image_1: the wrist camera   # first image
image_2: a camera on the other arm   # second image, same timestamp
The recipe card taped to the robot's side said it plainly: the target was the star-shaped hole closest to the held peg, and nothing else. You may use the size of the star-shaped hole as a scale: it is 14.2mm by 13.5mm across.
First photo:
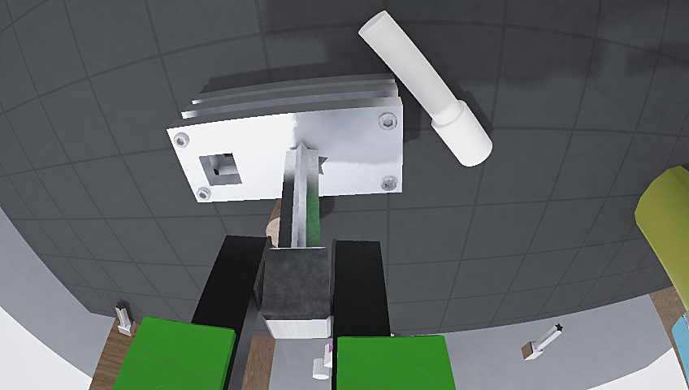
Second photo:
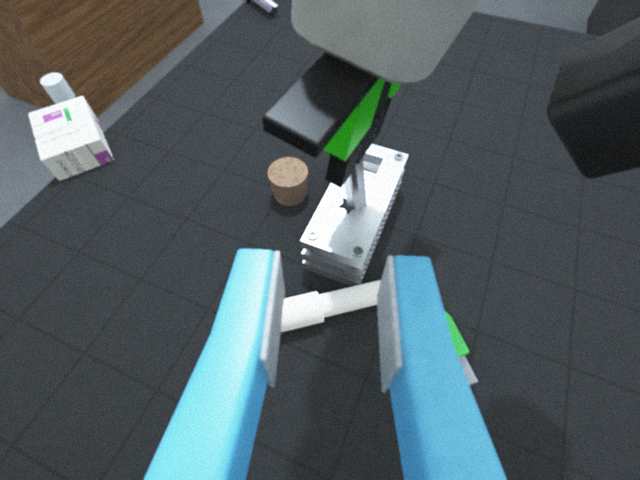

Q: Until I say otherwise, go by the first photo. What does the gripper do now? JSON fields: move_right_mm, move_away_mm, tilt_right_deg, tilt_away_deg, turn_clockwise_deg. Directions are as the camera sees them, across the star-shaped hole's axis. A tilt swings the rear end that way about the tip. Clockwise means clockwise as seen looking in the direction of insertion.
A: {"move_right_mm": 3.9, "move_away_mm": 4.0, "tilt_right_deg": -7, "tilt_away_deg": -6, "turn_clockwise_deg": -7}
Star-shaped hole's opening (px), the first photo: [310, 163]
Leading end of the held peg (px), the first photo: [302, 154]
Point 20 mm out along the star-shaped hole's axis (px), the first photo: [304, 197]
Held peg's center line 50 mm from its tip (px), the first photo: [298, 271]
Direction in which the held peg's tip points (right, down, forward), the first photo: [-0.06, -0.74, 0.67]
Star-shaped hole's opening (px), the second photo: [348, 205]
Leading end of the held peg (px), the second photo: [357, 203]
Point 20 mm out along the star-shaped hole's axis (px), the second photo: [350, 183]
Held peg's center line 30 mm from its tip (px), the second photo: [353, 171]
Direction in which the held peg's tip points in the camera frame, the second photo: [0.16, 0.51, 0.85]
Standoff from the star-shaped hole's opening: 1.1 mm
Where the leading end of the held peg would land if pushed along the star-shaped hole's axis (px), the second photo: [357, 204]
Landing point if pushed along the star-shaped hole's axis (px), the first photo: [302, 153]

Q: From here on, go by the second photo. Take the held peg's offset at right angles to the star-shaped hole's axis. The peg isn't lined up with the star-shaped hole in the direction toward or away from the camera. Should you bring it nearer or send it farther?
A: Nearer

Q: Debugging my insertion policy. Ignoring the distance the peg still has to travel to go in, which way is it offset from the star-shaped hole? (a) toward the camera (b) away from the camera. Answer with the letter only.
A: b
